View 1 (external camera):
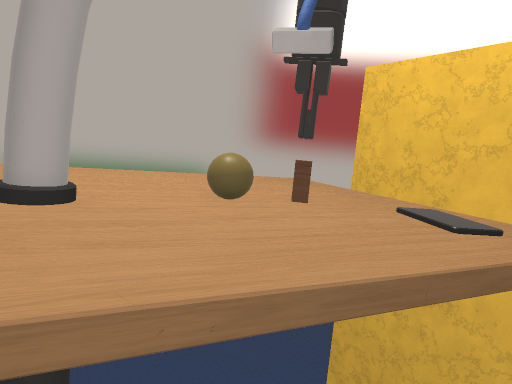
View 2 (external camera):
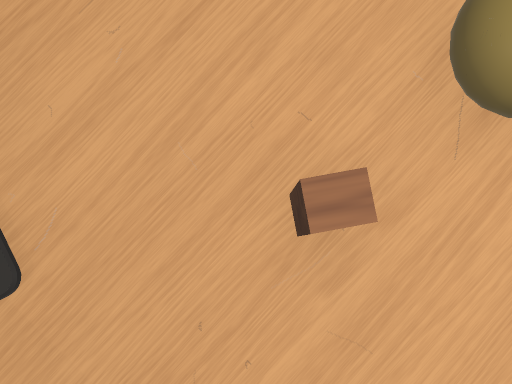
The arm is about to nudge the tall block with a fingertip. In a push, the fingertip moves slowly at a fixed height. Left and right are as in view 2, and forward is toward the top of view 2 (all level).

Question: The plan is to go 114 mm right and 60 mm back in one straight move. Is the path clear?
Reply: Yes.
